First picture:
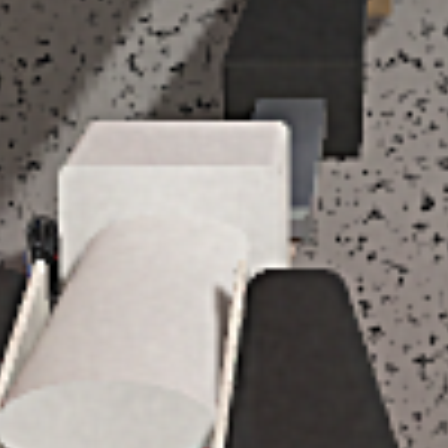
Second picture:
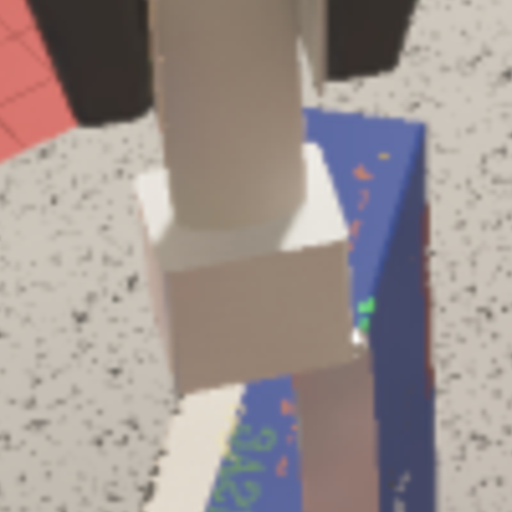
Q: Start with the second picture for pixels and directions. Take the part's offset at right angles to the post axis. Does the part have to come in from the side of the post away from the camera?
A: Yes
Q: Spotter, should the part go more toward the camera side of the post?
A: Yes
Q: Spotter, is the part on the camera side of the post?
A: No
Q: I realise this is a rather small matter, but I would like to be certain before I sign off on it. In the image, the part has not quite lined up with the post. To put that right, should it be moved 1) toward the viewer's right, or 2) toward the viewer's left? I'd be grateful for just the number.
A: 1
